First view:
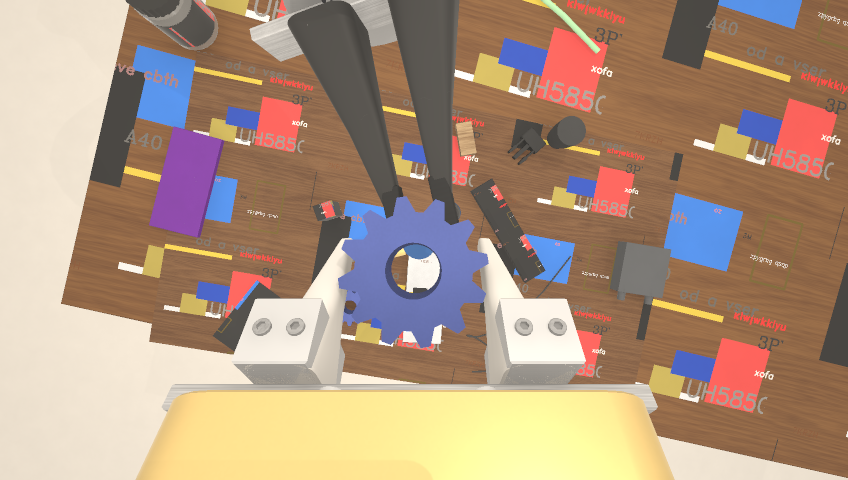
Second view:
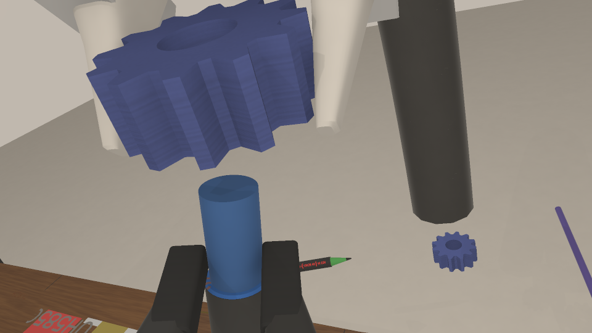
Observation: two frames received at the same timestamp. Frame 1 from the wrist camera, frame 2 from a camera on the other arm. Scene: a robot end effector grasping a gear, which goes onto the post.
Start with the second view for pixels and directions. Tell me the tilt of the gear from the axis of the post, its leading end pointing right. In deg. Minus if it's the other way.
12.5

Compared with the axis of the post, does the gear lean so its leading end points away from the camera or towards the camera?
away

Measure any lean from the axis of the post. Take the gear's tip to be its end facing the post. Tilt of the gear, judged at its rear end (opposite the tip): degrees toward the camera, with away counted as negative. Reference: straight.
8.3°

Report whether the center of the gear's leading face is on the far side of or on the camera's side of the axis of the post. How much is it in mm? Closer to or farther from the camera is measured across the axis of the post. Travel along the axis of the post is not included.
6.7 mm to the far side
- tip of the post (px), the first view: (418, 242)
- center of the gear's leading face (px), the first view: (415, 268)
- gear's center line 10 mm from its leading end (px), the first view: (414, 269)
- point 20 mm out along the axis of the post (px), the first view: (407, 252)
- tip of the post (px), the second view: (228, 187)
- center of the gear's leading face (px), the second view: (224, 111)
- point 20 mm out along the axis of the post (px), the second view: (219, 101)
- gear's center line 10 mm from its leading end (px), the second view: (210, 70)
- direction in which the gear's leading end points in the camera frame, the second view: [0.22, 0.80, 0.56]
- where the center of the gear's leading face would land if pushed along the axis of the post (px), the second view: (230, 174)
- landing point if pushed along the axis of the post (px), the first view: (423, 258)

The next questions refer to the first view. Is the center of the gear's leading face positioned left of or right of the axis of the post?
right

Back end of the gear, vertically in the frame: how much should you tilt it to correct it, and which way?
12.2°, down

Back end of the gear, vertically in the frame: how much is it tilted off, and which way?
12.2°, up

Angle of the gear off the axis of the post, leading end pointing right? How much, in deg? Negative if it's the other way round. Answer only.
-8.6

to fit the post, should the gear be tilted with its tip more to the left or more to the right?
right
